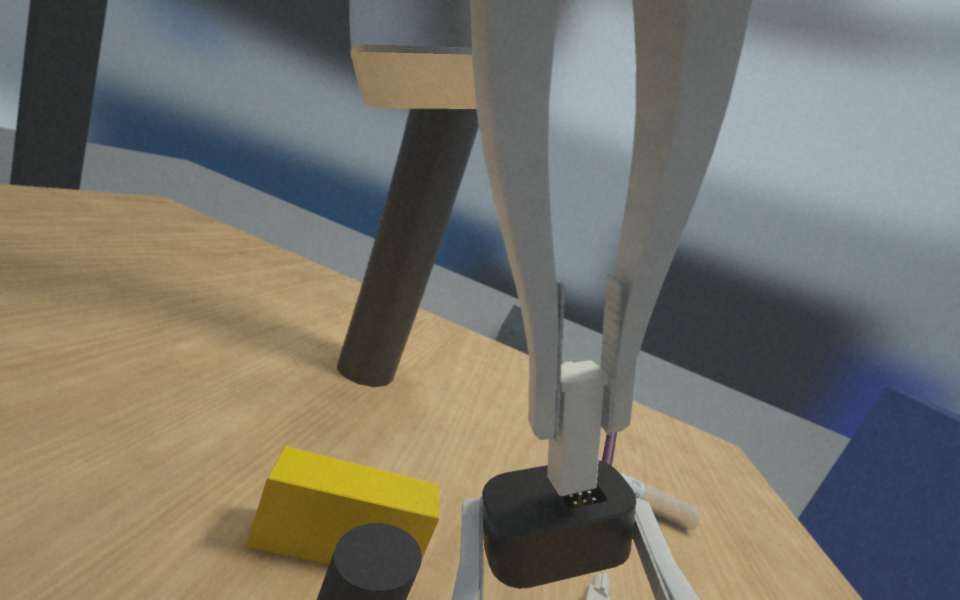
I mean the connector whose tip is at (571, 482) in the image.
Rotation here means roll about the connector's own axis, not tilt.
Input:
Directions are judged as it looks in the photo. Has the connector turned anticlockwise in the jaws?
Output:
yes
